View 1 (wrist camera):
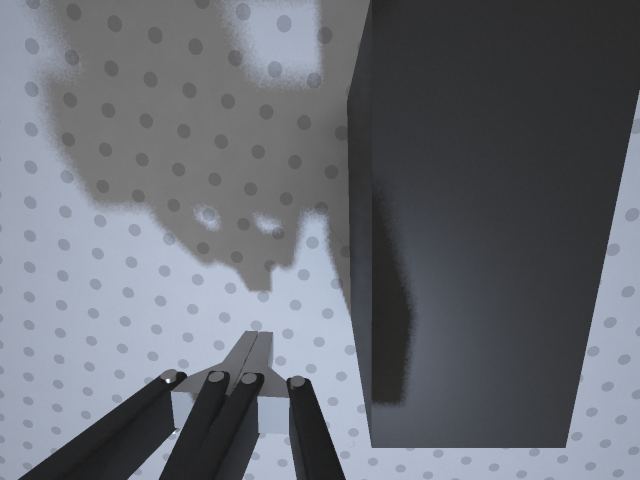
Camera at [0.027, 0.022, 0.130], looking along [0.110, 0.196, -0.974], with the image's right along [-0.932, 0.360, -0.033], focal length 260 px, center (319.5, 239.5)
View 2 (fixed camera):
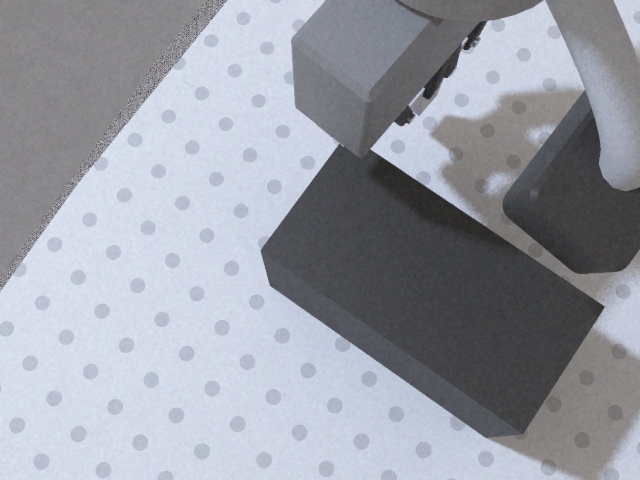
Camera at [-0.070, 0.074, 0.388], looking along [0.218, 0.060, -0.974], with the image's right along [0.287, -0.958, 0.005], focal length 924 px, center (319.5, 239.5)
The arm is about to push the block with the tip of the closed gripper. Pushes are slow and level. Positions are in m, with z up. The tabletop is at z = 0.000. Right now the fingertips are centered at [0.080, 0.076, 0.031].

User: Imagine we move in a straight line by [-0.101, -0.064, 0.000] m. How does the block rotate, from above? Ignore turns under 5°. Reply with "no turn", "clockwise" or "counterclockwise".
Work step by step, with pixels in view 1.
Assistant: The push goes from [259, 345] to [451, 99].
In view 1, it goes mostly up.
The center of mass is at [429, 232]. Projected to the push's height, it's at [425, 230].
The push's line passes left of the center of mass.
Pushing up, left of the center of mass, turns it clockwise.
Answer: clockwise

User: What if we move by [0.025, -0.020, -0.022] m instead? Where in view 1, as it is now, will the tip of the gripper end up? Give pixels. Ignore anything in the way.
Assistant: [210, 300]
